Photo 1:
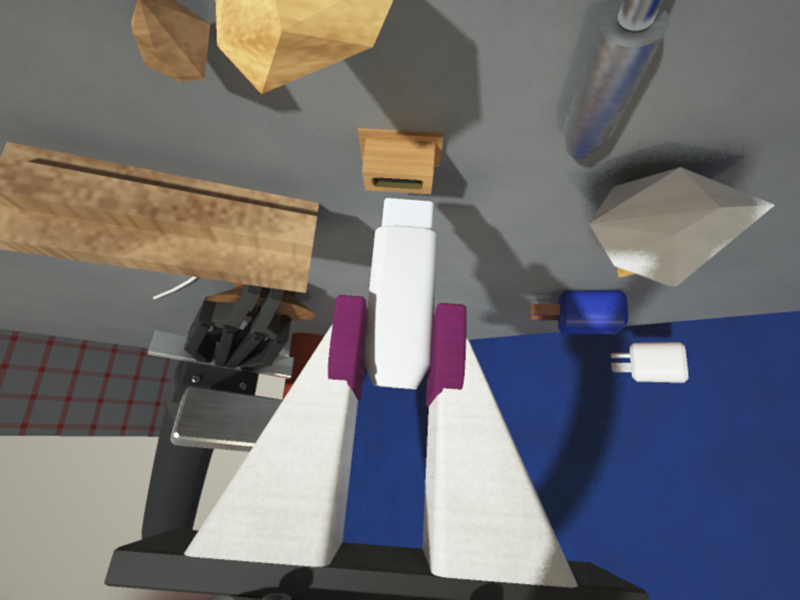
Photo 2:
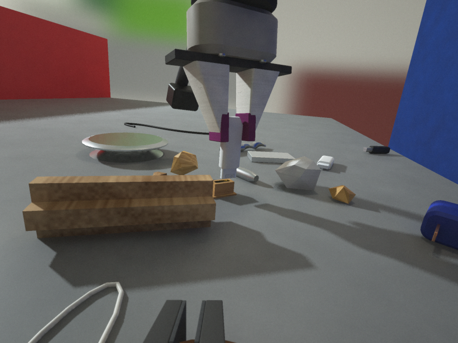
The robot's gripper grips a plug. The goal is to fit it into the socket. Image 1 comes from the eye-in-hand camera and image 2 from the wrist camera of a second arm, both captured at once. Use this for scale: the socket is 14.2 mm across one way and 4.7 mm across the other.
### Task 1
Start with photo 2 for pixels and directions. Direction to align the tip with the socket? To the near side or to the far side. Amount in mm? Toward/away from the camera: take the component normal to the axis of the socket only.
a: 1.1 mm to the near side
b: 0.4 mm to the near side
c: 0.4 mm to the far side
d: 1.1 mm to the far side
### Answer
d
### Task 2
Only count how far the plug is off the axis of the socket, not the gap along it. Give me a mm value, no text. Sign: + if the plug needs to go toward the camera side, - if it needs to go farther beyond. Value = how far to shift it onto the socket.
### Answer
-1.1
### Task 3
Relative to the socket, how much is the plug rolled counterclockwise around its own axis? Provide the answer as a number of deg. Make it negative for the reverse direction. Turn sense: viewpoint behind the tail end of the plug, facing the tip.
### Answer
-2
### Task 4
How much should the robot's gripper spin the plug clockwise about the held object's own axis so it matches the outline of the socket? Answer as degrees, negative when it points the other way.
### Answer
-2
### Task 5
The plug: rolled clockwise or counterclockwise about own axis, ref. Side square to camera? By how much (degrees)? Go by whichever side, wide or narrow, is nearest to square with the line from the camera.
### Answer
Can't tell exactly from this view: probably between 17° counterclockwise and 46° counterclockwise. A closer look or another angle would help.
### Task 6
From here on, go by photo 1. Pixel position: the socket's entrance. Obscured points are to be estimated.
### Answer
(397, 183)
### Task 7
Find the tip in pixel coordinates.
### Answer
(409, 203)
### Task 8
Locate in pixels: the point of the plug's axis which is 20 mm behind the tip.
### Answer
(403, 271)
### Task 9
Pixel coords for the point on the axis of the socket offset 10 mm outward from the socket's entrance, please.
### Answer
(394, 216)
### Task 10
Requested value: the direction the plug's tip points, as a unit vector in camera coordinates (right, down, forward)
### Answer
[0.08, -0.96, 0.26]
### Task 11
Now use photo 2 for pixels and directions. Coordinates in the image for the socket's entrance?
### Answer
(222, 181)
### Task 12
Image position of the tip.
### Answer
(228, 177)
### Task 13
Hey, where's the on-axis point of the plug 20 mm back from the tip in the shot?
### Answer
(230, 154)
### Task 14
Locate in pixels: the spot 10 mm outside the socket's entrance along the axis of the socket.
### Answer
(223, 169)
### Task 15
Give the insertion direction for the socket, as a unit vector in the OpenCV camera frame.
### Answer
[-0.08, 0.95, 0.30]
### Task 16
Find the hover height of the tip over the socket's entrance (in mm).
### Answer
3.8
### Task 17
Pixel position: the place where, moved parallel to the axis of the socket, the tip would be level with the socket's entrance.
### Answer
(227, 182)
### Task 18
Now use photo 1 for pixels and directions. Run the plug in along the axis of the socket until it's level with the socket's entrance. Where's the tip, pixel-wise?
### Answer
(410, 190)
